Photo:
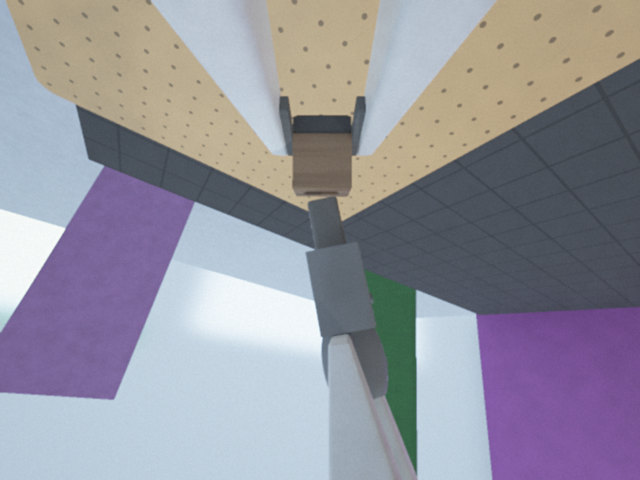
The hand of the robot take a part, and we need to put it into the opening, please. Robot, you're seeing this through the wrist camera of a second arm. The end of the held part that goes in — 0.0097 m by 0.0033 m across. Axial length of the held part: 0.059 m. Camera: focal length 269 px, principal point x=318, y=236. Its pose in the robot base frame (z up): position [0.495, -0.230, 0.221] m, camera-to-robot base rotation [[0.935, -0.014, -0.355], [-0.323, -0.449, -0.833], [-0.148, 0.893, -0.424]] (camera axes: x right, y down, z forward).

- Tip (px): x=321, y=200
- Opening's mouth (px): x=321, y=193
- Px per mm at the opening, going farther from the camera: 0.7
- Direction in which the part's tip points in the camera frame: [-0.18, -0.96, 0.19]
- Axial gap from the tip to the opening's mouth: 3 mm
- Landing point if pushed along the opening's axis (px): x=321, y=192
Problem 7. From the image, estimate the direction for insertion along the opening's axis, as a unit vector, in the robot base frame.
[0.00, 0.40, -0.92]
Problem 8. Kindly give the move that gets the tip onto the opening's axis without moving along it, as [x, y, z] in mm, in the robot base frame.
[-0.5, -1.3, -0.6]
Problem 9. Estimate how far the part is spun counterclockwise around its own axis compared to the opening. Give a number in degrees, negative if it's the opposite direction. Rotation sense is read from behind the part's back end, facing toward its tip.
2
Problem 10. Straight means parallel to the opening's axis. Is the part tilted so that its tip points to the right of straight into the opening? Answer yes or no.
no
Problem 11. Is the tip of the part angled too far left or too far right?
Too far left
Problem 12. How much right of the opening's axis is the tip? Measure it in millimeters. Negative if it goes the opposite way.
0
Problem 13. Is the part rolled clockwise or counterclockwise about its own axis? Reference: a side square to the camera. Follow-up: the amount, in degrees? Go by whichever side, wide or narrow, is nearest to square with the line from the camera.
1° clockwise
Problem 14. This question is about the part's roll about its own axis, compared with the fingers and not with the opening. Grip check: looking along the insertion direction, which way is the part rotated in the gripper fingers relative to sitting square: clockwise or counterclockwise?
Clockwise
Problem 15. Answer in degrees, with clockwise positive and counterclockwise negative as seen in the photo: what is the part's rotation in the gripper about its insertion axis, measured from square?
+10°
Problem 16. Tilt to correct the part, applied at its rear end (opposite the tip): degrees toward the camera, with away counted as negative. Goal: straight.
-8°
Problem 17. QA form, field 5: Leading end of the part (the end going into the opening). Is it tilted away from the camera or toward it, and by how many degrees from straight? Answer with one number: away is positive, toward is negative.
8°
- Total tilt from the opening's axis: 13°
